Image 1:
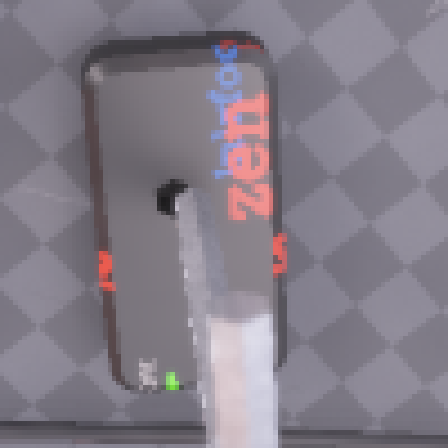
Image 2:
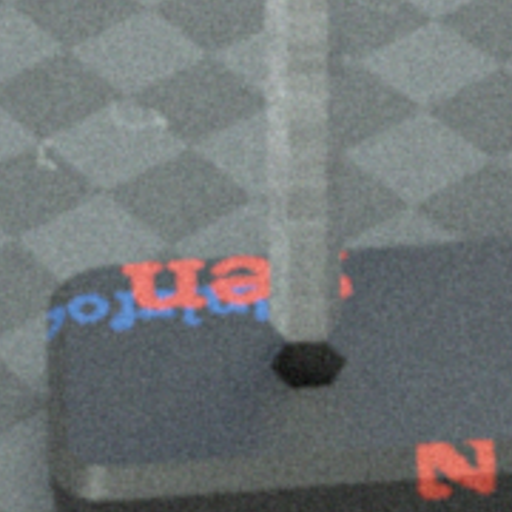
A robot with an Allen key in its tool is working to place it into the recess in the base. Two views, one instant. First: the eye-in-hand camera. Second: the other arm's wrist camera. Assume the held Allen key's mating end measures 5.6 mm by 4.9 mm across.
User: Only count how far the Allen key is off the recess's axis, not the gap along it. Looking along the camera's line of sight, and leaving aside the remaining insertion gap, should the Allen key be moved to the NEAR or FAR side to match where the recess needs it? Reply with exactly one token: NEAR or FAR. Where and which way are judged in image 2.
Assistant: NEAR
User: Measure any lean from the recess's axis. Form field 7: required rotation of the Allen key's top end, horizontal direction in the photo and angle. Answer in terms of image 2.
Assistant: Left, 2°
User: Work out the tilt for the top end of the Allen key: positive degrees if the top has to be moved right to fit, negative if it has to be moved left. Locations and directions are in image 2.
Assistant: -2°
